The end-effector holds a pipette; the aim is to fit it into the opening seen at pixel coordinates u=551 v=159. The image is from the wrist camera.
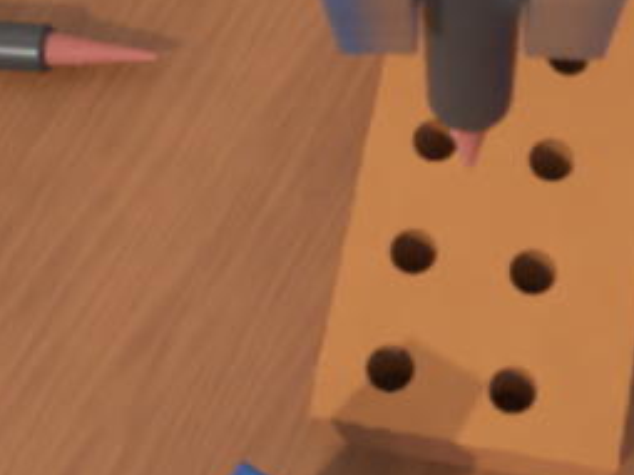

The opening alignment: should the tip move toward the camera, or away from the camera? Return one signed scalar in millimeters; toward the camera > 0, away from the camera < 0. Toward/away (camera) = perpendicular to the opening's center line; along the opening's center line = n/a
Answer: -17.5
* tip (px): [468, 163]
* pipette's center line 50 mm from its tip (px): [471, 4]
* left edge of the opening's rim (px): [528, 157]
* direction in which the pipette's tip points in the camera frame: [0.01, 0.32, 0.95]
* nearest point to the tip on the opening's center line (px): [569, 68]
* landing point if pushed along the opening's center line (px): [466, 242]
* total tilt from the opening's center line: 0 degrees
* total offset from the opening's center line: 22.0 mm
